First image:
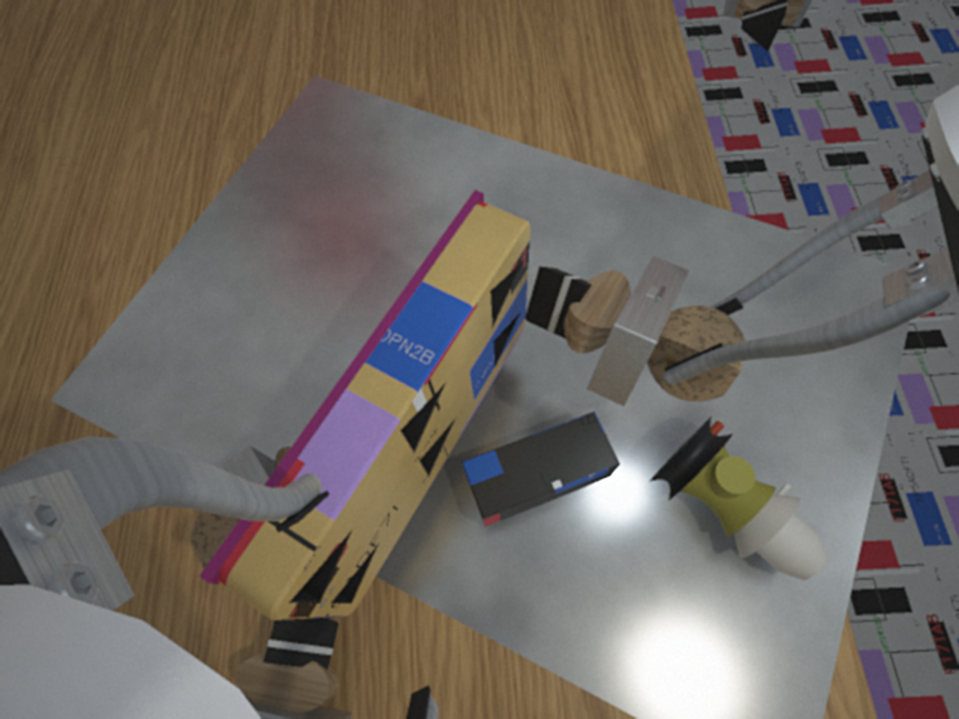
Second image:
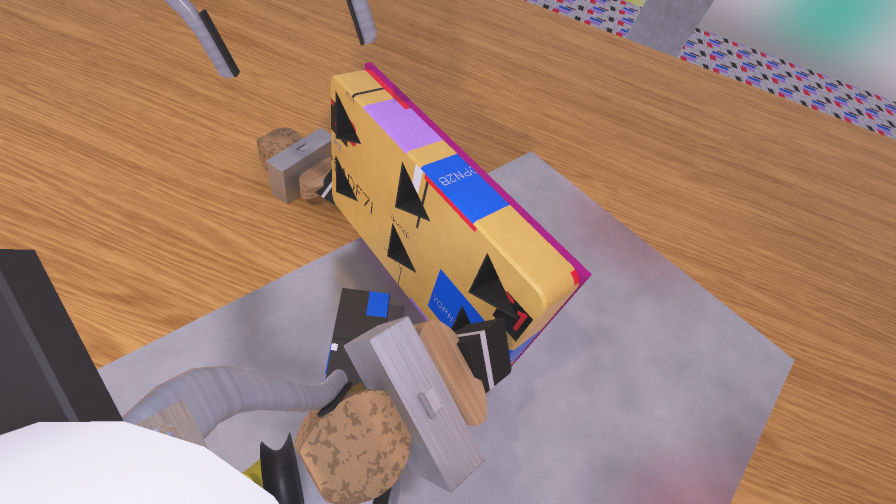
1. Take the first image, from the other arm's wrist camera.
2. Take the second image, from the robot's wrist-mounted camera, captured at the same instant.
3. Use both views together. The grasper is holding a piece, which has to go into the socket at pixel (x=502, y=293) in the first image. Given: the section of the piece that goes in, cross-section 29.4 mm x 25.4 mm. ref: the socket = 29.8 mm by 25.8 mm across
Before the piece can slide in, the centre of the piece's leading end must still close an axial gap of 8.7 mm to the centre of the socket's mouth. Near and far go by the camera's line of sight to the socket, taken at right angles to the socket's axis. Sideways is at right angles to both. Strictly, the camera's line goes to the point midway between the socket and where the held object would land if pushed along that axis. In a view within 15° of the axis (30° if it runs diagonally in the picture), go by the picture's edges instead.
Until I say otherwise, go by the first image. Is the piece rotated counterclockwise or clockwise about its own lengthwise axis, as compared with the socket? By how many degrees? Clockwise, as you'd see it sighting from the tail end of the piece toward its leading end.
25.4° clockwise
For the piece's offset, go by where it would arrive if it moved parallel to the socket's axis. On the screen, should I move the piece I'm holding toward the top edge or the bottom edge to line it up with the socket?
bottom
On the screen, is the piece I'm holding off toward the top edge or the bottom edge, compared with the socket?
top
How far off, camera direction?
16.6 mm too far from the camera.
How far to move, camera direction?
16.6 mm toward the camera.
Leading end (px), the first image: (539, 284)
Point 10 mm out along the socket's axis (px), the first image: (524, 303)
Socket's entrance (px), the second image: (490, 288)
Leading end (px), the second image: (494, 337)
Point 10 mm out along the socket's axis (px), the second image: (473, 298)
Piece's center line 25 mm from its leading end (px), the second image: (451, 368)
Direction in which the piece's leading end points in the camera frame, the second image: [0.75, -0.41, 0.52]
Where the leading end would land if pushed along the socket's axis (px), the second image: (507, 327)
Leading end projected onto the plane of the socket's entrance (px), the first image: (521, 276)
